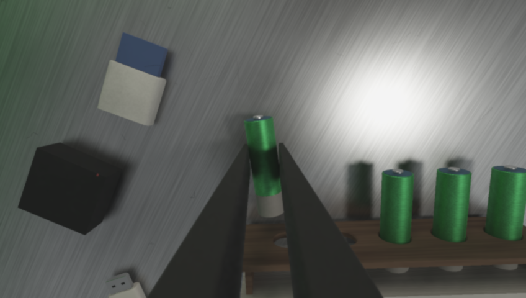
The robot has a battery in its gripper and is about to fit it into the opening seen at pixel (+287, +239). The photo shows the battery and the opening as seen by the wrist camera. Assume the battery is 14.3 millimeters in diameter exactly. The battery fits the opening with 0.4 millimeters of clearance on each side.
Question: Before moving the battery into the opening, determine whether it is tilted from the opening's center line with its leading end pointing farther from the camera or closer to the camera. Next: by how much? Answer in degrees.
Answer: farther, 4°
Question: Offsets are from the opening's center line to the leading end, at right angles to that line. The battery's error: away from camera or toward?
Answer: Away from the camera.
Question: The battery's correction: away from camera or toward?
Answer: Toward the camera.
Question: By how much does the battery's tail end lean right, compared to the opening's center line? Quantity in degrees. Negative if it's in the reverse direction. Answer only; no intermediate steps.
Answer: -6
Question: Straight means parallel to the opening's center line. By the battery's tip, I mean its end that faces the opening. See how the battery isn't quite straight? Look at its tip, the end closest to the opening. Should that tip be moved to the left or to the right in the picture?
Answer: Left
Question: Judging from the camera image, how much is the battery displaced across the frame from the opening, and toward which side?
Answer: 8.1 mm toward the left
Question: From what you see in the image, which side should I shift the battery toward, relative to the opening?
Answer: The right
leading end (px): [271, 211]
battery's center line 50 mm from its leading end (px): [258, 118]
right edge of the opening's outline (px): [302, 239]
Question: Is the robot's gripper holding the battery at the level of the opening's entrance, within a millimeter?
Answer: no
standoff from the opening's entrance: 12.6 mm
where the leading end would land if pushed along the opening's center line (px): [272, 233]
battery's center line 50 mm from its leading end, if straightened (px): [268, 116]
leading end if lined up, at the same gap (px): [287, 216]
